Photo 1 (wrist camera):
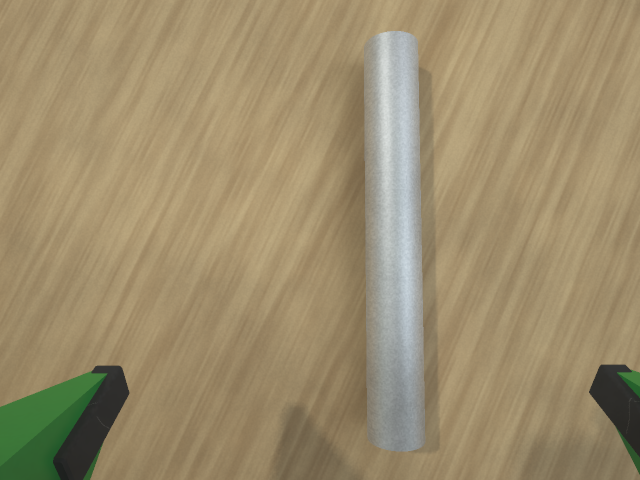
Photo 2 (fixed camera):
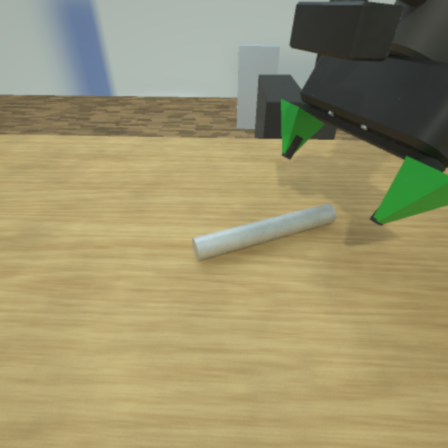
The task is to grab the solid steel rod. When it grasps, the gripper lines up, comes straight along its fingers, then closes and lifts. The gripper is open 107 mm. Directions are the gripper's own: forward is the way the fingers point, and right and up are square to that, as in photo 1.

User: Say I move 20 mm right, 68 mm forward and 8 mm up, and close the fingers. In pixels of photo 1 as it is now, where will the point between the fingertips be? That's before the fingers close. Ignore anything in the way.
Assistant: (395, 227)

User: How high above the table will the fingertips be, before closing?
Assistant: 5 mm

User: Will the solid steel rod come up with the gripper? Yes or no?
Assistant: Yes

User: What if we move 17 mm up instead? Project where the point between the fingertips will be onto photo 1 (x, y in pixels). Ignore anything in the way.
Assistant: (364, 319)

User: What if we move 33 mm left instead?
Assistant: (215, 379)

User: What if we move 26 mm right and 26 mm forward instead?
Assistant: (441, 309)

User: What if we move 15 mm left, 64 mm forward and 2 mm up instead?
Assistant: (303, 244)

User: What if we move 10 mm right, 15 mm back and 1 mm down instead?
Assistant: (420, 441)

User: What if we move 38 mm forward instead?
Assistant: (348, 286)
